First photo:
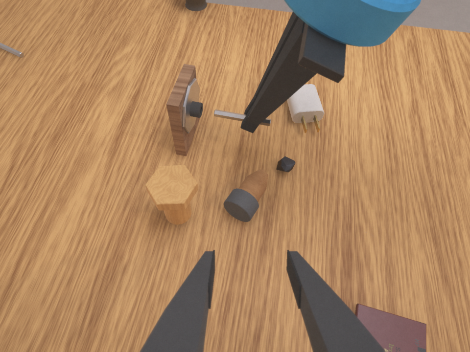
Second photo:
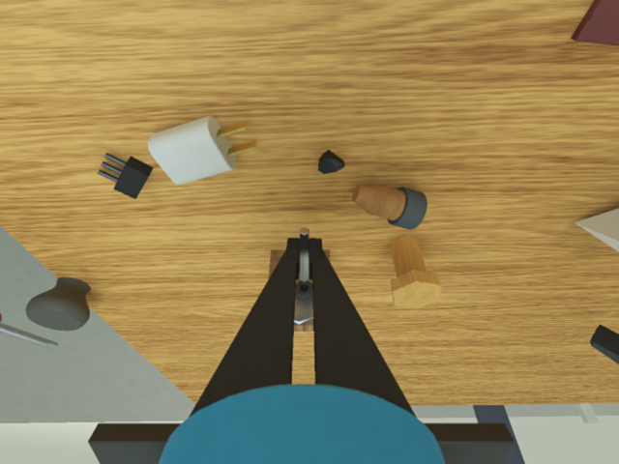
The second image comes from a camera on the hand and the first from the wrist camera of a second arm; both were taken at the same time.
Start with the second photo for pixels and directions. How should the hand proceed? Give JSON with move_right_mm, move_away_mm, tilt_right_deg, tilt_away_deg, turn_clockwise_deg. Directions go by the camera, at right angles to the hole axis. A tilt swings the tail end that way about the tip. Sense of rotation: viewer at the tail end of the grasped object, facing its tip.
{"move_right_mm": 0.0, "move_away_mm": 0.0, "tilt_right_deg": 0, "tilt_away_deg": 0, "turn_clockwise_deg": 0}
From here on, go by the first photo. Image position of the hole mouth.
(201, 110)
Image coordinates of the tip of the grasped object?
(214, 112)
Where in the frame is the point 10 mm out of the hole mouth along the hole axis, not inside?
(212, 112)
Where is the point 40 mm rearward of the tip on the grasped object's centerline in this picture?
(260, 120)
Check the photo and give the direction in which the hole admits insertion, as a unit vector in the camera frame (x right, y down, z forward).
[-0.98, -0.19, 0.09]
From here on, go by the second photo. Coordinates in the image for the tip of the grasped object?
(304, 278)
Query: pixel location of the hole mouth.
(304, 287)
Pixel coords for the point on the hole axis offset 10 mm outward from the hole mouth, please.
(304, 279)
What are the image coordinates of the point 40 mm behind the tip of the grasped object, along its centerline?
(304, 240)
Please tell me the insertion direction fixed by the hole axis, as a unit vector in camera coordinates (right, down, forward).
[-0.02, 0.67, 0.75]
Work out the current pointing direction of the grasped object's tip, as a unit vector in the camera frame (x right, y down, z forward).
[-0.02, 0.67, 0.75]
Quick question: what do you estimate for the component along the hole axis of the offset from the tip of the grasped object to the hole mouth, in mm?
12.0 mm
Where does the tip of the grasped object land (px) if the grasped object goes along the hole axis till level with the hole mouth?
(304, 287)
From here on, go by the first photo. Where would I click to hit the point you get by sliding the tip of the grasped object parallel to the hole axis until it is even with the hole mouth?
(201, 110)
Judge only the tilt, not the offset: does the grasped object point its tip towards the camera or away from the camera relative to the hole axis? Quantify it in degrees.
0 deg
